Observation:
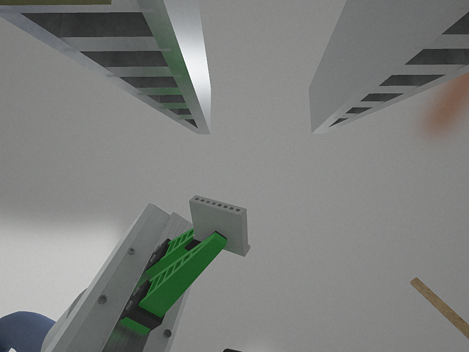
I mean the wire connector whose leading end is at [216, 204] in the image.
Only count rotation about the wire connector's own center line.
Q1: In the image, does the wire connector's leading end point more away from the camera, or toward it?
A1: toward
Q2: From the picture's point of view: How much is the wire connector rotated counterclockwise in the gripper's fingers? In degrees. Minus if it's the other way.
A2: -18
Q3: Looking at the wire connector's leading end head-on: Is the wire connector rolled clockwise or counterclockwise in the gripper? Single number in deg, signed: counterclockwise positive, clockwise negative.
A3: -18
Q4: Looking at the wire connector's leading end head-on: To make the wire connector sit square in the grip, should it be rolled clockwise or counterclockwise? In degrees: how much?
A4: counterclockwise, 18 degrees
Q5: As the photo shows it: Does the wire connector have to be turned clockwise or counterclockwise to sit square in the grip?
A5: counterclockwise
